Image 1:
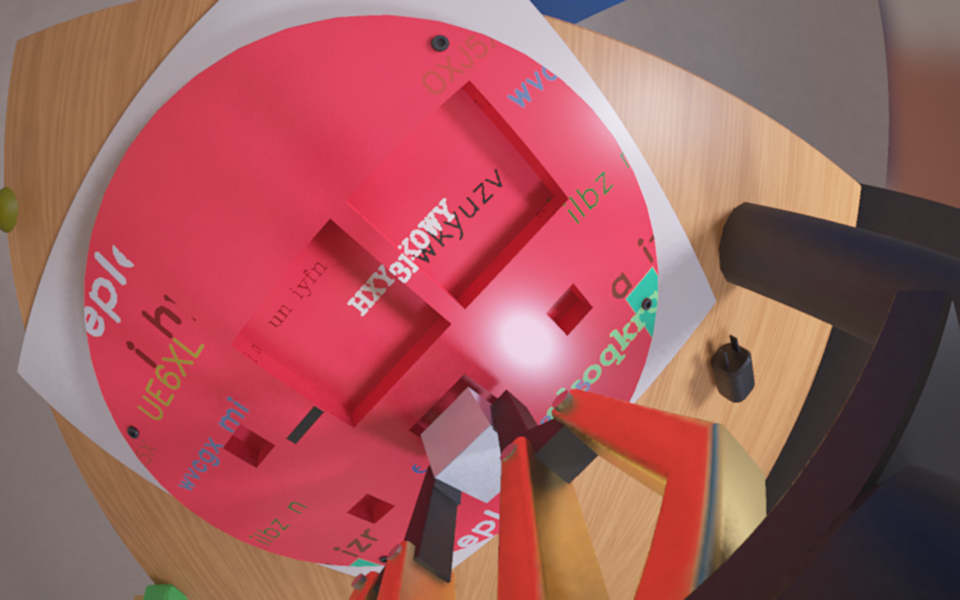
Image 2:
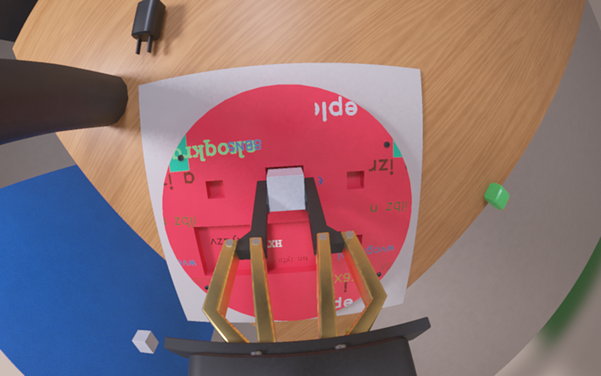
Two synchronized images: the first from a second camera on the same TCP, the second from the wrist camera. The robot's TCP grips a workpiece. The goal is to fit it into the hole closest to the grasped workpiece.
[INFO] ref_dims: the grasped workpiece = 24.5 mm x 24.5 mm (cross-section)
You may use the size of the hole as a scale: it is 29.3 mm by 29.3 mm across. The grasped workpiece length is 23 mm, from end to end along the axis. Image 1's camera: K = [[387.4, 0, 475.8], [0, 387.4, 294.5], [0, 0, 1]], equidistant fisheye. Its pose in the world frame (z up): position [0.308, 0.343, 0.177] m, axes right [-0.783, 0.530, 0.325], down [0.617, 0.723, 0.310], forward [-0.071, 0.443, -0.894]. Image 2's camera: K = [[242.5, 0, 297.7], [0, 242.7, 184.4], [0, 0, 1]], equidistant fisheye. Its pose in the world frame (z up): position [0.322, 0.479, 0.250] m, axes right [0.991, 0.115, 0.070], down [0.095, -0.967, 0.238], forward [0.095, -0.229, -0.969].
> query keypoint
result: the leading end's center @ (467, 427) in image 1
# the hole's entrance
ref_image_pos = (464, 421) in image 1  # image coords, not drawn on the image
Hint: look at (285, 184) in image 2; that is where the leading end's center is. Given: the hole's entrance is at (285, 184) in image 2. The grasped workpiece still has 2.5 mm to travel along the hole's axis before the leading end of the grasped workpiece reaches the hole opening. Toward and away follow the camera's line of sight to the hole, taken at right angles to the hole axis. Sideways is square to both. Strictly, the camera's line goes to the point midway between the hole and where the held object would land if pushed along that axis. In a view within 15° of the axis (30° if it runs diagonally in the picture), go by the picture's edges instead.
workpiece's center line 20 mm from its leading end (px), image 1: (485, 461)

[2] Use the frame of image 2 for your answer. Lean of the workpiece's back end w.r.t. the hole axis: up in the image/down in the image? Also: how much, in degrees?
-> down, 2 deg

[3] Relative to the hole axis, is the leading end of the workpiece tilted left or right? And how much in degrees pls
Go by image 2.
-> 0 deg
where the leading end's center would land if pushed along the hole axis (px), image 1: (465, 423)
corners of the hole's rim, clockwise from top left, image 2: (265, 167), (303, 164), (305, 201), (268, 204)
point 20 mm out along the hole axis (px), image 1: (482, 456)
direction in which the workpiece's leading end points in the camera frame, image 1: [-0.30, -0.28, 0.91]
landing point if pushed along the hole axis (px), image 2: (285, 183)

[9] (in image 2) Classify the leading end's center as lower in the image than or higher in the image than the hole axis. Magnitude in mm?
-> higher, 1.1 mm

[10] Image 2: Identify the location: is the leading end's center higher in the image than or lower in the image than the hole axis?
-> higher
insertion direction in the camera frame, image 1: [-0.32, -0.31, 0.89]
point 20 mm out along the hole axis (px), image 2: (285, 191)
